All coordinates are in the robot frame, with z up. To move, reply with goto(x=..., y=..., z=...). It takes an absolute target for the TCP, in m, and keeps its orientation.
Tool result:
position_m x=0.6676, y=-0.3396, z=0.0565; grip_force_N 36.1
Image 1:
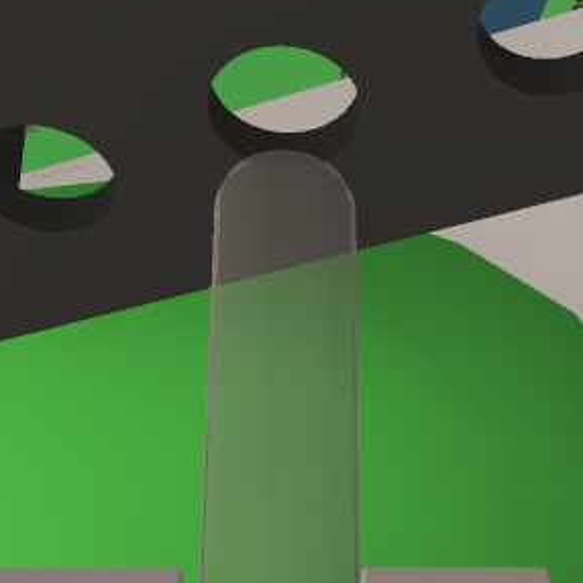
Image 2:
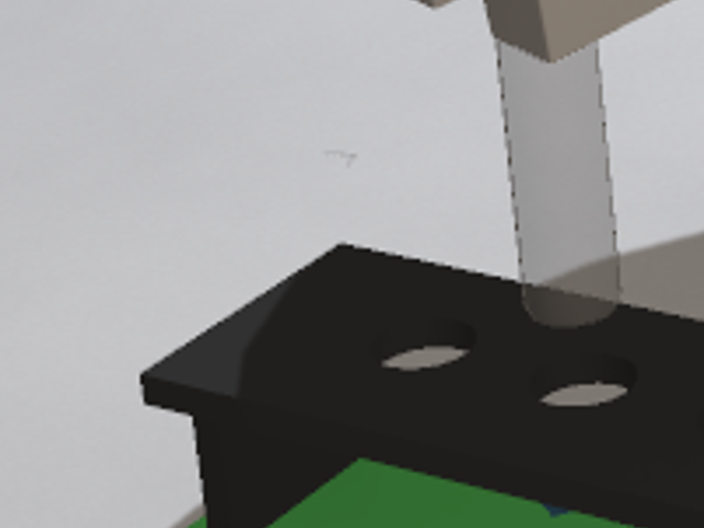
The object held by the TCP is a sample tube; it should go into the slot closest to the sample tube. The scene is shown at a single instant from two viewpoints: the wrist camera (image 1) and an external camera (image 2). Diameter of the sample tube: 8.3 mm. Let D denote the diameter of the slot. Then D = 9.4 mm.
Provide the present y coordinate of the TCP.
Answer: -0.3396

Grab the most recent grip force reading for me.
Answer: 36.1 N

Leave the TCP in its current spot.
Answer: goto(x=0.6676, y=-0.3396, z=0.0565)
